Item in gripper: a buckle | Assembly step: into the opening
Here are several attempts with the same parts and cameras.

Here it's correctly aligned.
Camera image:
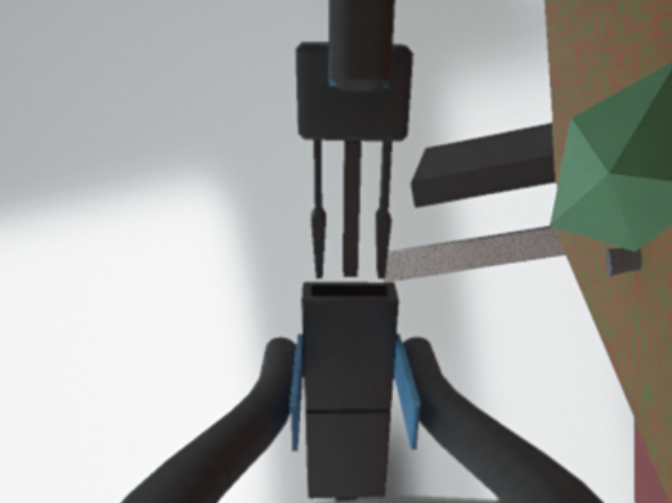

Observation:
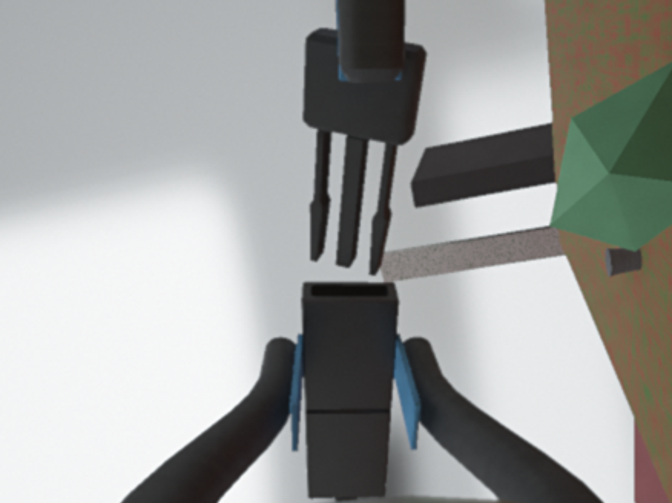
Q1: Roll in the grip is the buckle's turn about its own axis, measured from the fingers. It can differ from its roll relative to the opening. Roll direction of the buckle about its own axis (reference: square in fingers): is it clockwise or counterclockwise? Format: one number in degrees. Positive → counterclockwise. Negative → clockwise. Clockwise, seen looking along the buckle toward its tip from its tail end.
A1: -18

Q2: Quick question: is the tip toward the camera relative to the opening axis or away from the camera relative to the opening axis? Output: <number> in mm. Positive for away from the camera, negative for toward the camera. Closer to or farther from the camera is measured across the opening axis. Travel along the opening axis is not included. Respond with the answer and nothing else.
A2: +2

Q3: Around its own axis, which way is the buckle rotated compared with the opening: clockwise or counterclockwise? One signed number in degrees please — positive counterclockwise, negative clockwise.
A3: -19

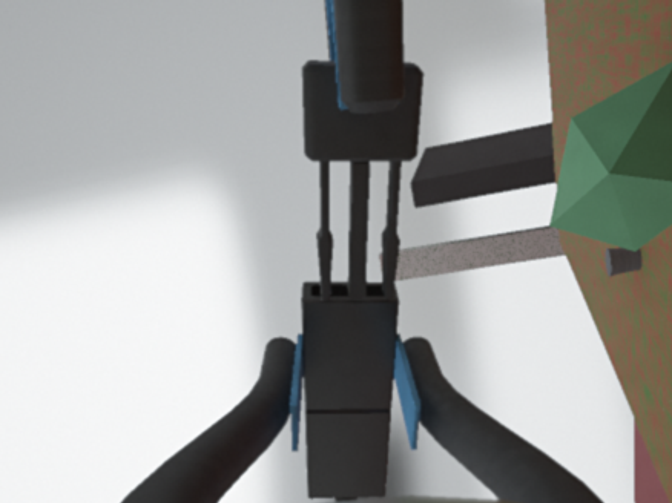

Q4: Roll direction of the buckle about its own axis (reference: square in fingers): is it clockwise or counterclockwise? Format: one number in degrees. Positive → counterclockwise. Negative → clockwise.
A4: -1

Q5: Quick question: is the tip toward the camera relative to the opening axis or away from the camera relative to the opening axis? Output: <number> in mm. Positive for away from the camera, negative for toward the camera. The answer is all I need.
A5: -5

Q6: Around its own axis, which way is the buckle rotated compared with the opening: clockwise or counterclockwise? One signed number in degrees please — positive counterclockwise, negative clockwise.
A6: +3

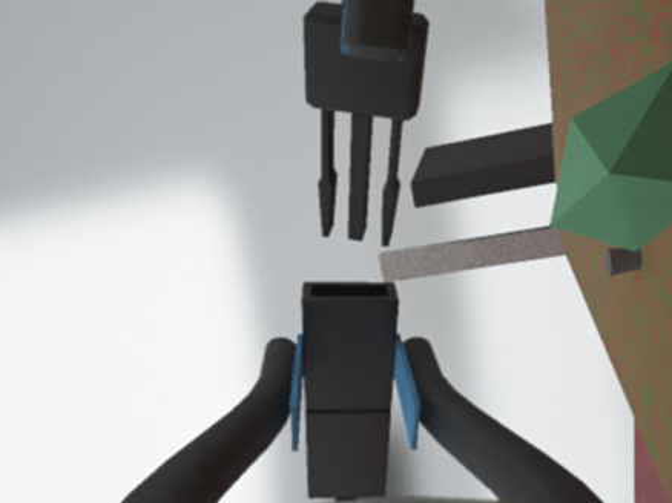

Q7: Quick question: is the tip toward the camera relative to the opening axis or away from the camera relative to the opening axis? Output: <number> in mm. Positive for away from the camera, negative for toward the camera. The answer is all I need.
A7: +6

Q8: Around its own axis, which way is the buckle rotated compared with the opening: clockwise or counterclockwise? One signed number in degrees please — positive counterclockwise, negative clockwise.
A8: -14

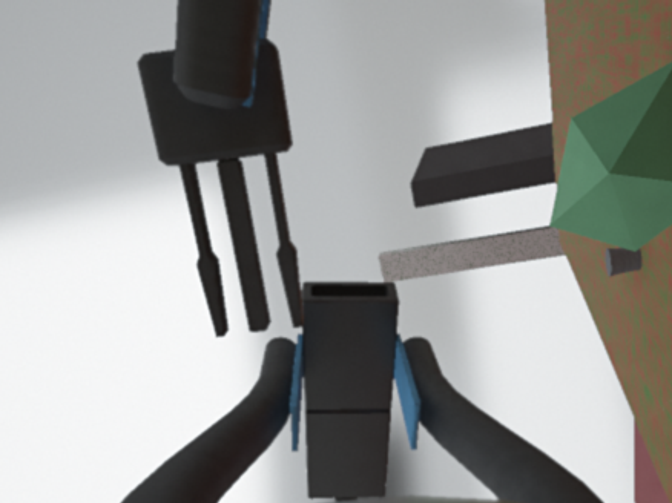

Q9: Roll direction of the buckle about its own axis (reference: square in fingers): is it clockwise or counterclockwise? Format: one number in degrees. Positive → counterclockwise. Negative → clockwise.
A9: +1

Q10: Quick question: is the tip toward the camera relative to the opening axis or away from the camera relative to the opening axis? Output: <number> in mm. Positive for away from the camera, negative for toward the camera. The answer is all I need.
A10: -27

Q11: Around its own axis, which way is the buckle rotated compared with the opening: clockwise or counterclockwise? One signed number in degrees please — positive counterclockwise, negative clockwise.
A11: 0

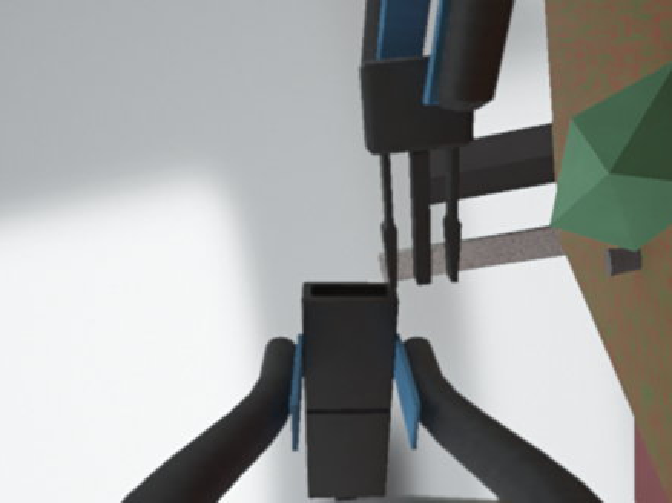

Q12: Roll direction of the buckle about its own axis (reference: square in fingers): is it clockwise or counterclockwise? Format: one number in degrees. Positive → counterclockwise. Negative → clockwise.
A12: -28

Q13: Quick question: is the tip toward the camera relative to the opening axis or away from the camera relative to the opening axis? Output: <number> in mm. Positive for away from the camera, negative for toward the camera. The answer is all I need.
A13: +2

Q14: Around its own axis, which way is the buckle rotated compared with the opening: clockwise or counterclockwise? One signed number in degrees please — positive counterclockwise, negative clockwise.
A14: +2
